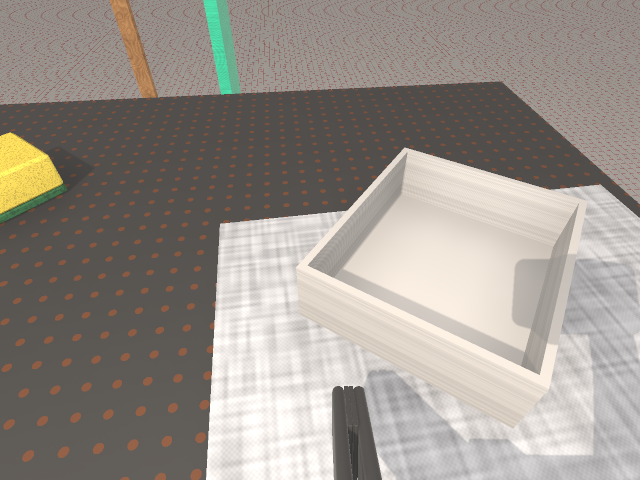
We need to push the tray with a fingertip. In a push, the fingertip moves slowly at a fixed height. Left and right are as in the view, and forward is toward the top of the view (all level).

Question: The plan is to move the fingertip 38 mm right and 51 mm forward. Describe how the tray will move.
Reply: It slides along with almost no turn.

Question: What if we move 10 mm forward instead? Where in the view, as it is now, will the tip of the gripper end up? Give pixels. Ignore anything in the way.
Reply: [346, 386]

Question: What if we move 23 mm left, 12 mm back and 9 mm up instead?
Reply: [286, 433]

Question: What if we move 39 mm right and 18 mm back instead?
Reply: [458, 459]
